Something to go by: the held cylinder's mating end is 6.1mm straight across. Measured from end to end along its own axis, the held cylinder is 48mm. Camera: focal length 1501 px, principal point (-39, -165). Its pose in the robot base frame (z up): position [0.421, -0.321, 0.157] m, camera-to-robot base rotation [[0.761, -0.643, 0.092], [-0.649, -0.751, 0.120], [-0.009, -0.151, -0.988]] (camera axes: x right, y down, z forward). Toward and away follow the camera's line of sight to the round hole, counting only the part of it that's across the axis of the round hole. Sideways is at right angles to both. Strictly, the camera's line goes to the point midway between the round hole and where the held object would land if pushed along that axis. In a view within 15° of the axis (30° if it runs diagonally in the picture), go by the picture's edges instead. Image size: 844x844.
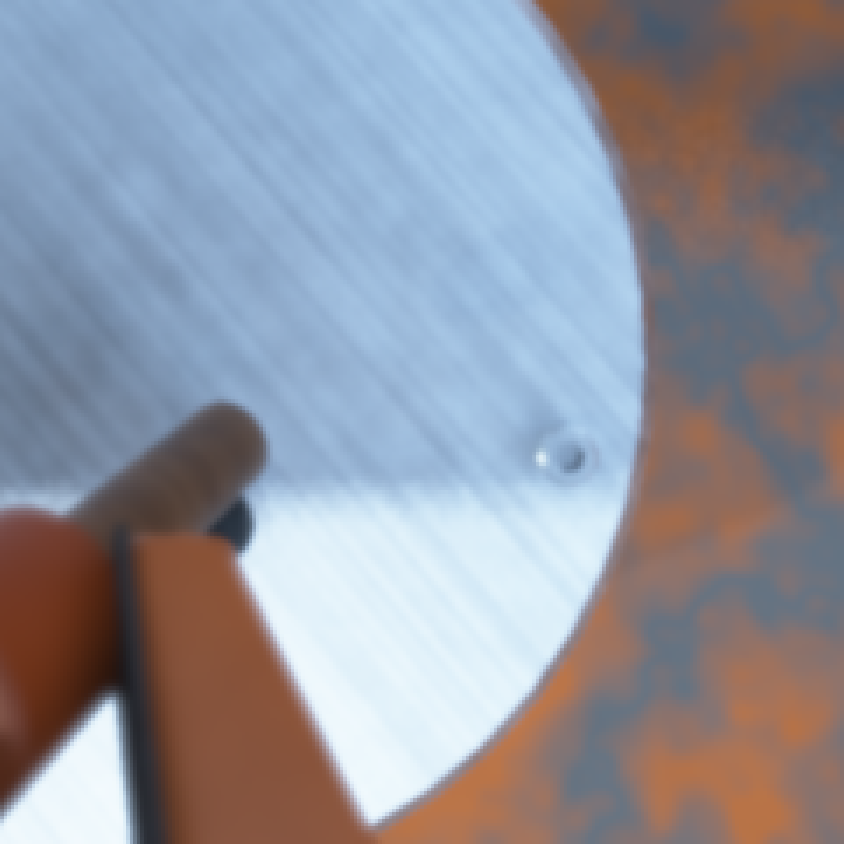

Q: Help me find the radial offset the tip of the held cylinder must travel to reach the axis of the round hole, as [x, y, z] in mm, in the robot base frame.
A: [-5.4, -7.2, 0.0]
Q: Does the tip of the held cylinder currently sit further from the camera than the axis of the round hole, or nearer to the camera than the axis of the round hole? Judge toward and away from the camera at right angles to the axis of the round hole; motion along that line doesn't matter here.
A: Nearer
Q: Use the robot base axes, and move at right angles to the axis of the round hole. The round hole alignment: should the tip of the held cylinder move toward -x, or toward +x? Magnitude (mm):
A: 5 mm -x
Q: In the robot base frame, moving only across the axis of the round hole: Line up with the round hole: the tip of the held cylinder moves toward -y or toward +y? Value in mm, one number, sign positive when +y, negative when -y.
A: -7
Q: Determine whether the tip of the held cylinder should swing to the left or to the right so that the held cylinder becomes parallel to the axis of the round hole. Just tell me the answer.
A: Left
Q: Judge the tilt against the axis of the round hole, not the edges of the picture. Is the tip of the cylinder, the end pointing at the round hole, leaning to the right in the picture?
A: Yes
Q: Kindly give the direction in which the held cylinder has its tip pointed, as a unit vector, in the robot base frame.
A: [0.36, -0.26, -0.89]
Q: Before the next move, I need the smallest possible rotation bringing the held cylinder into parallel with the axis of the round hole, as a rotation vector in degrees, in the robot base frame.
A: [16, 22, 0]
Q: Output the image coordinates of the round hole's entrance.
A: (216, 524)
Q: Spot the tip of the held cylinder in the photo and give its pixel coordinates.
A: (230, 441)
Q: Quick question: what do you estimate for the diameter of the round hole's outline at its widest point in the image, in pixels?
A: 83
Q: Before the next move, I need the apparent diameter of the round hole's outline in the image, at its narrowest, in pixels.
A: 78
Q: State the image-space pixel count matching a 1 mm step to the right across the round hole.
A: 12.6
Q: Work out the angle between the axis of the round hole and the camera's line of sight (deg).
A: 18
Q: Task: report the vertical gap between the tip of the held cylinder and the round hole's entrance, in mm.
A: 12
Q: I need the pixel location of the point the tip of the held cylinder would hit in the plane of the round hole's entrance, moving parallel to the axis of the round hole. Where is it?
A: (206, 405)
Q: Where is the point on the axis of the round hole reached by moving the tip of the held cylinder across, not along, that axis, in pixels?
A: (241, 572)
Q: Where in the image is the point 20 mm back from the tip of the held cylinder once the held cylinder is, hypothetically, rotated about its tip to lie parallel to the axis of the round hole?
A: (287, 524)
